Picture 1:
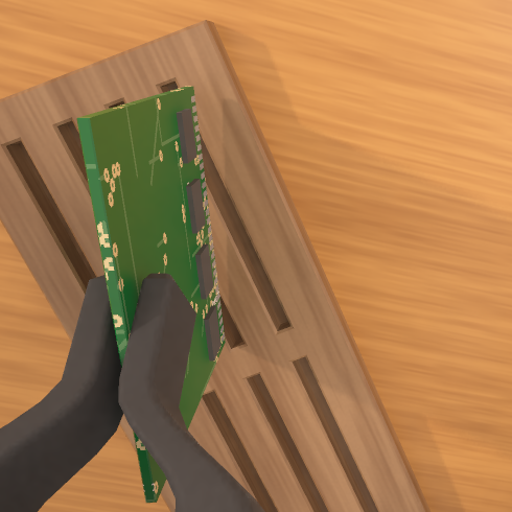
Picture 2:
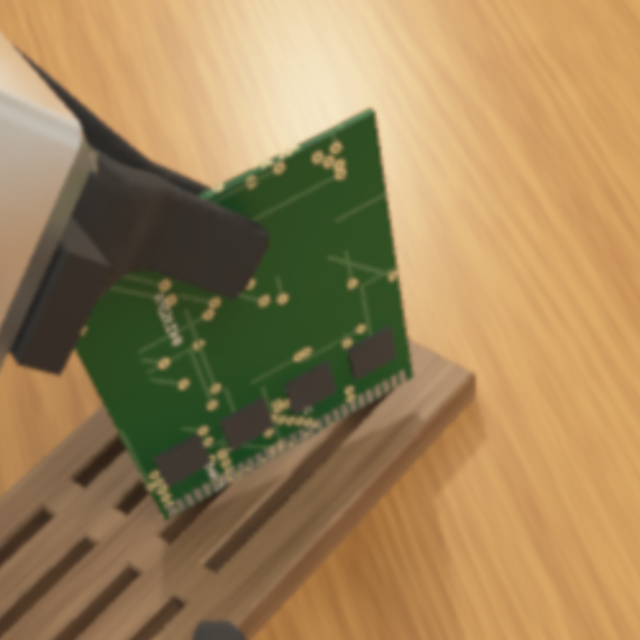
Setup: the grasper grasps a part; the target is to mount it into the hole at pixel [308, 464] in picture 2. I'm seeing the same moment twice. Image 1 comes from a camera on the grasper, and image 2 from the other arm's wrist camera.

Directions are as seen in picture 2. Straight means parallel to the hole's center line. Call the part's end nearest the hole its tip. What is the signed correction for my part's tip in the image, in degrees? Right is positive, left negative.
-2°
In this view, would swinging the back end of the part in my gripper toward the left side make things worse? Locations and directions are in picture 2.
Yes
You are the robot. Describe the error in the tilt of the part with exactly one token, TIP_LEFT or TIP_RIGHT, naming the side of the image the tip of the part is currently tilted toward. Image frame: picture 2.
TIP_RIGHT
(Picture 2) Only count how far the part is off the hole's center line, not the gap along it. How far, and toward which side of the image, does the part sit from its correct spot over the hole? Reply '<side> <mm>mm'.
left 2.6mm
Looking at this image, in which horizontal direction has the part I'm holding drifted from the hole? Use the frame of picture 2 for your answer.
To the left.
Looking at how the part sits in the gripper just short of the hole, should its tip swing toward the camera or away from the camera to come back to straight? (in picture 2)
Its tip should swing 3° toward the camera.
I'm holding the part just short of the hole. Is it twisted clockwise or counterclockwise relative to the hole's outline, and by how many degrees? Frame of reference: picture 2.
Clockwise, 20 degrees.
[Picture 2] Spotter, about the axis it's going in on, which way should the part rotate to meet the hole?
Counterclockwise
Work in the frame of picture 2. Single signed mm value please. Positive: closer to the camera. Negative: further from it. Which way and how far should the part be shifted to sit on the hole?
3.7
